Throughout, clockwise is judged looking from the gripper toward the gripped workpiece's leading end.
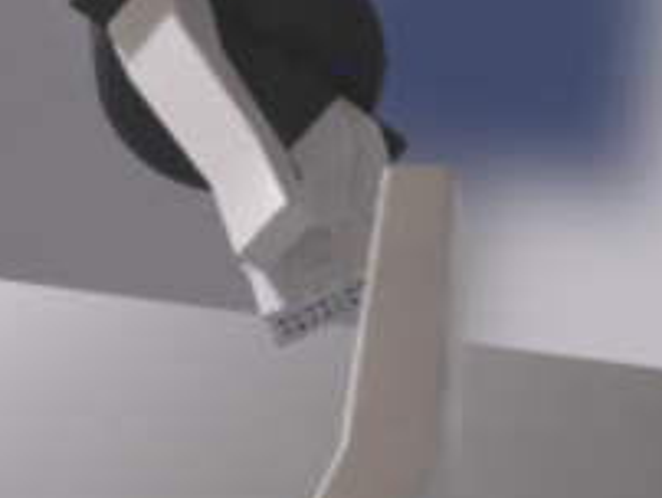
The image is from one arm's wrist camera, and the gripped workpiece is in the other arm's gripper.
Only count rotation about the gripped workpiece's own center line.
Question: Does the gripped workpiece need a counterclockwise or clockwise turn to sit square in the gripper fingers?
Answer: Clockwise
